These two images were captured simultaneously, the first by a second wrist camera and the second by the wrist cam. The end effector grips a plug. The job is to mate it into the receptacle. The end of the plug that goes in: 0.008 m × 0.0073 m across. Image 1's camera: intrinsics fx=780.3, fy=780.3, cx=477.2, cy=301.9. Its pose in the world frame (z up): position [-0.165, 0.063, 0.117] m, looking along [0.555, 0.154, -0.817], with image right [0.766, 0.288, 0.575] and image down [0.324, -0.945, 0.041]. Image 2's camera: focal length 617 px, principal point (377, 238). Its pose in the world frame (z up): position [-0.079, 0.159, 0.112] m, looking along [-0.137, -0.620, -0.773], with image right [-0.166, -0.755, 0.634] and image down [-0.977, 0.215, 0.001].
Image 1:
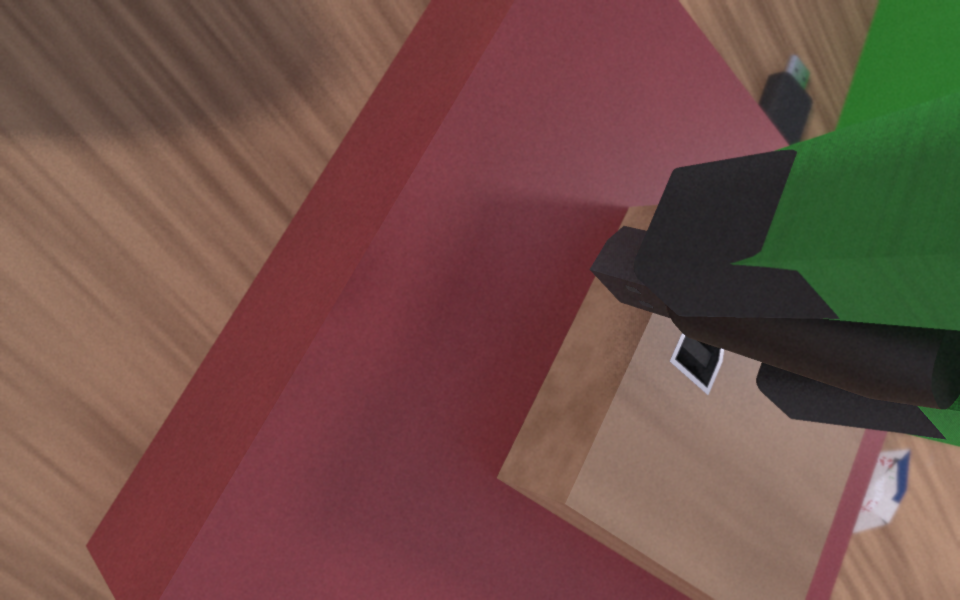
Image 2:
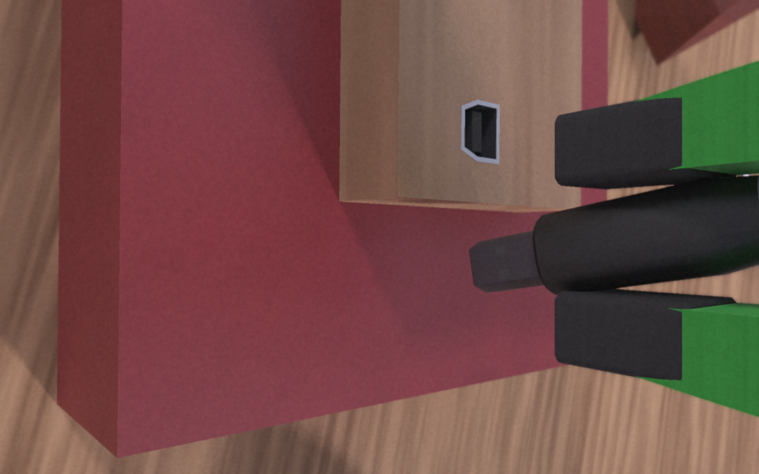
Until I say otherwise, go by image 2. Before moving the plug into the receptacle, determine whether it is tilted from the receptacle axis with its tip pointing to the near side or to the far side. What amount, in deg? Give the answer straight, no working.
Near side, 8°
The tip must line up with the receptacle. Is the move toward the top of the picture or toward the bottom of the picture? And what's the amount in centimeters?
Up, 2.14 cm
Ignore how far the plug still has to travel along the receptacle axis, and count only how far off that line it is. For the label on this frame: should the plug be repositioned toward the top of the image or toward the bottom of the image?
Top
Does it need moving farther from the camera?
Yes.
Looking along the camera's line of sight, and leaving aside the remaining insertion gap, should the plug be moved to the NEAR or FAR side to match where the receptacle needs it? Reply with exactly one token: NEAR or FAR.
FAR
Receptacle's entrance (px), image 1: (701, 350)
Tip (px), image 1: (618, 261)
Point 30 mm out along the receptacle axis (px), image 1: (925, 375)
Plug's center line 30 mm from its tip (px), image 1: (854, 325)
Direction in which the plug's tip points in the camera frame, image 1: [-0.62, -0.24, 0.74]
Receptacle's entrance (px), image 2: (480, 131)
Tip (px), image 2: (483, 267)
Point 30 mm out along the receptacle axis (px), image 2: (669, 97)
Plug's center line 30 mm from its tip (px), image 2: (685, 231)
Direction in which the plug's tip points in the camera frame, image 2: [-0.72, 0.18, 0.67]
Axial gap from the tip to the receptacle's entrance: 0.13 cm
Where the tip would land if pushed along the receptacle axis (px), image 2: (477, 266)
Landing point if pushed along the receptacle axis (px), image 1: (610, 261)
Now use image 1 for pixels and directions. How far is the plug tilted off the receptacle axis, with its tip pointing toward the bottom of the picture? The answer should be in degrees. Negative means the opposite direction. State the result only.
-11
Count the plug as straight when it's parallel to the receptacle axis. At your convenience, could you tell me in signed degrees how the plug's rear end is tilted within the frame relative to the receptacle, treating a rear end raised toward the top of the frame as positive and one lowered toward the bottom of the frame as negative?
-11°
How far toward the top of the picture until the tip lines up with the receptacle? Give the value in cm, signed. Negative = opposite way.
-1.10
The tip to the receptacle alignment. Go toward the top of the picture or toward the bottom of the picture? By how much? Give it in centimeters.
Down, 1.10 cm
